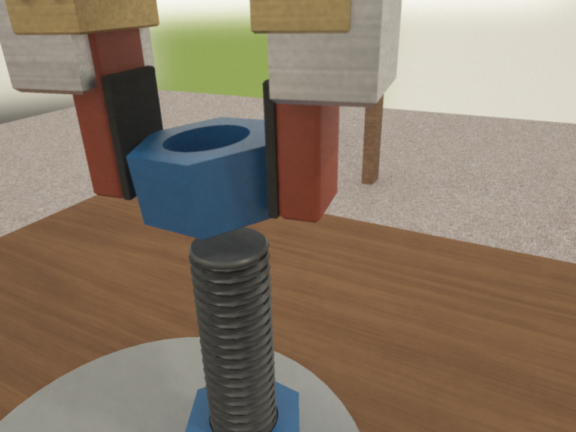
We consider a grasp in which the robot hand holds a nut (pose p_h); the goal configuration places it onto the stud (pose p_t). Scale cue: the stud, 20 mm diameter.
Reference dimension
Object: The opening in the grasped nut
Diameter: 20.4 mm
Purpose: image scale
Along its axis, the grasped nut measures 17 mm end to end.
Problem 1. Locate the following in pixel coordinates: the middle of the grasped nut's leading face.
[218, 203]
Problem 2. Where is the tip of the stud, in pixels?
[228, 243]
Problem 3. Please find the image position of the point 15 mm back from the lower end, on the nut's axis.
[208, 145]
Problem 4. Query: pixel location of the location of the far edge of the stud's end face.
[227, 226]
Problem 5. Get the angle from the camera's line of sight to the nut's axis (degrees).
66 degrees
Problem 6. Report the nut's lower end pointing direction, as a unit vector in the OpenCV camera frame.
[0.11, 0.89, 0.45]
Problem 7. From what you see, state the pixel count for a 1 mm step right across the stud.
4.2
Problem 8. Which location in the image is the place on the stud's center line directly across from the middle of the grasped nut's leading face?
[226, 215]
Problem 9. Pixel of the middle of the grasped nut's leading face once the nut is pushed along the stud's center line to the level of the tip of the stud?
[221, 230]
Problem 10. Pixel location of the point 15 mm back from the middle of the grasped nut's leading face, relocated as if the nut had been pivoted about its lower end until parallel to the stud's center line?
[213, 145]
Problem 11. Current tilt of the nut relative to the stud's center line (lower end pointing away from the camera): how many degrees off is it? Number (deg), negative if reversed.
0
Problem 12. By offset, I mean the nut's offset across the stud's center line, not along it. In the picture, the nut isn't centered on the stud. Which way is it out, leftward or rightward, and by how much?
Leftward, 1.5 mm
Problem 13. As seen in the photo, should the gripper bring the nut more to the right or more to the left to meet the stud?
It should bring it more to the right.
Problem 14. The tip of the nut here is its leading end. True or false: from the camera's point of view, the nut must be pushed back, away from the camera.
False
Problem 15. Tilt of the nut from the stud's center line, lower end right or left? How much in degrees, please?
Right, 5 degrees
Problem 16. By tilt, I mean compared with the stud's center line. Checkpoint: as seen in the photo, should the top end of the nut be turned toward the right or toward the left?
right
